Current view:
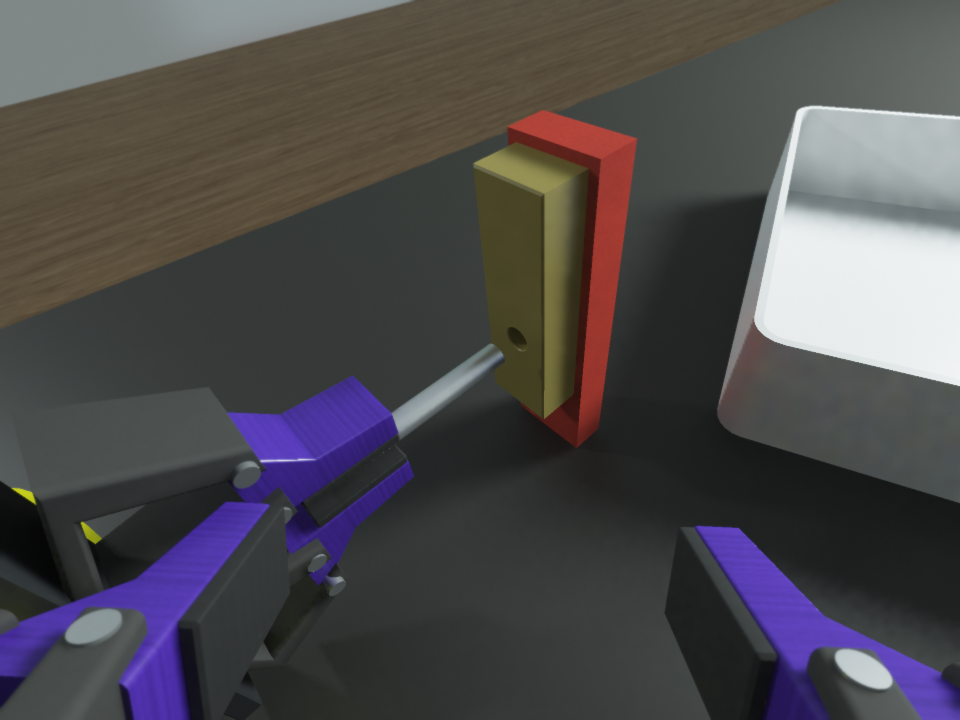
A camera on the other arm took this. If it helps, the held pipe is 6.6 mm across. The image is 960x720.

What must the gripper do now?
It's lined up and straight, so push it straight in.
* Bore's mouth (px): (517, 339)
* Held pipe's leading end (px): (496, 354)
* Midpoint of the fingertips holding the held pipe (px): (384, 428)
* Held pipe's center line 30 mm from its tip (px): (406, 418)
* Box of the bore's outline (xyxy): [507, 328, 526, 350]
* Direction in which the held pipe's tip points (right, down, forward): [0.74, -0.53, 0.41]
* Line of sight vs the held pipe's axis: 63.8°
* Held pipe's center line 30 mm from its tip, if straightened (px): (406, 418)
